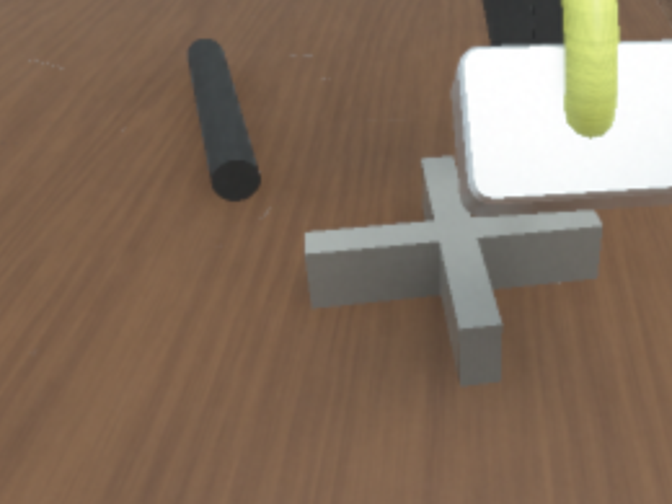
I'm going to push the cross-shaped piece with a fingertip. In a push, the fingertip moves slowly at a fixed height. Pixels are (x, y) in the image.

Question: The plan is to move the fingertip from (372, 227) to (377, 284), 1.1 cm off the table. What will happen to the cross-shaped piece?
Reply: It slides, and turns counterclockwise by about 20° (seen from above).
